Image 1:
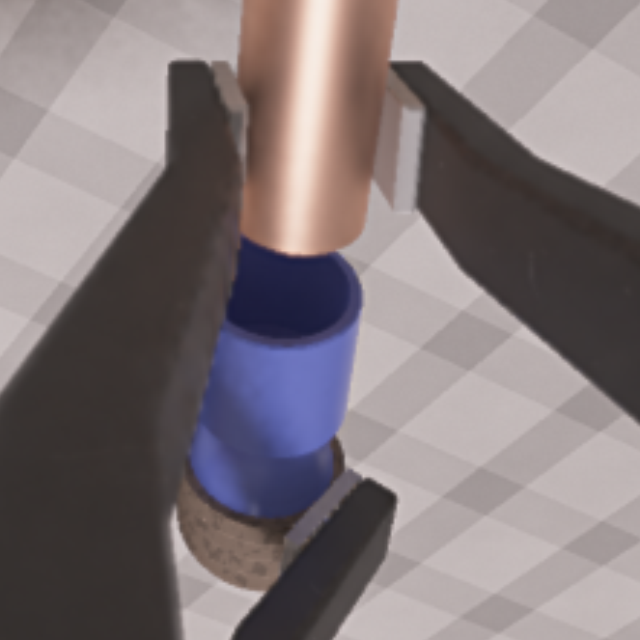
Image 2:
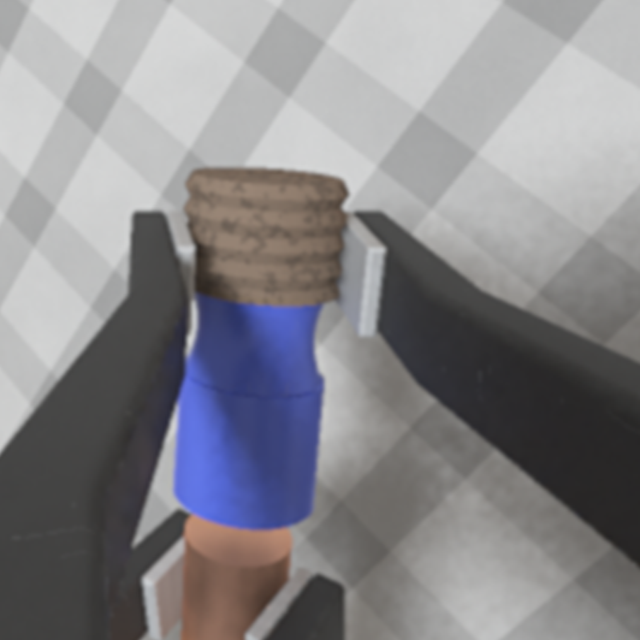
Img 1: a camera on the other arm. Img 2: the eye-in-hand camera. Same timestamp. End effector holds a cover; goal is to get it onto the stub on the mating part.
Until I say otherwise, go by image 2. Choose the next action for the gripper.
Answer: Swing the cover's rear end 6 degrees toward the viewer, pivoting on its leading end. Shift the cover 3.3 mm away from the viewer. Then guide it straight on.
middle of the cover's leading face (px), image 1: [276, 283]
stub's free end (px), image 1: [295, 211]
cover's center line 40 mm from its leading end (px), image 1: [256, 496]
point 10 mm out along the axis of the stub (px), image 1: [287, 280]
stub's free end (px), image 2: [238, 533]
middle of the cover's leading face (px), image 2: [242, 496]
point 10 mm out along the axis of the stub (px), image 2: [241, 473]
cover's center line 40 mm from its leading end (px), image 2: [263, 219]
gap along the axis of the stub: 8.3 mm
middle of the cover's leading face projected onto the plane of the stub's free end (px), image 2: [239, 547]
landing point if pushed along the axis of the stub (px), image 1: [282, 225]

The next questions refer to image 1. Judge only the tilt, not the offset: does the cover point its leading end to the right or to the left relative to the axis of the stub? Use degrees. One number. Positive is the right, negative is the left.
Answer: -1
